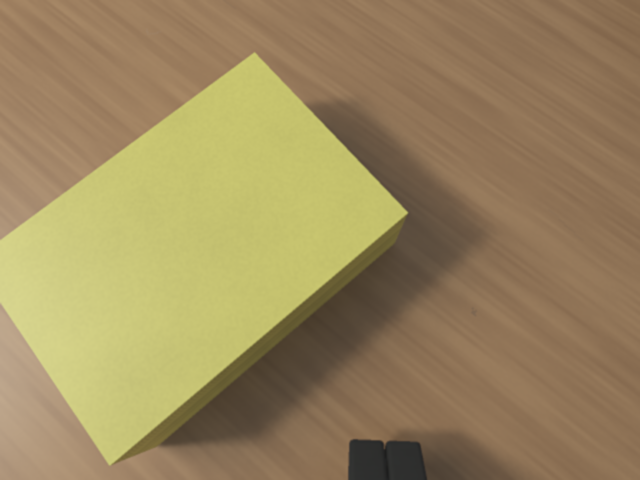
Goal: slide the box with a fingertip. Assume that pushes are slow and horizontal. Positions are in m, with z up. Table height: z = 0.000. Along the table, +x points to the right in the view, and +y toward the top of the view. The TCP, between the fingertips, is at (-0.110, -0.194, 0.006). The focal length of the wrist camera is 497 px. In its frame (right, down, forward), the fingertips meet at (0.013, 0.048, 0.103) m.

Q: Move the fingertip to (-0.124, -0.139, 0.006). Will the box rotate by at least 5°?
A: Yes
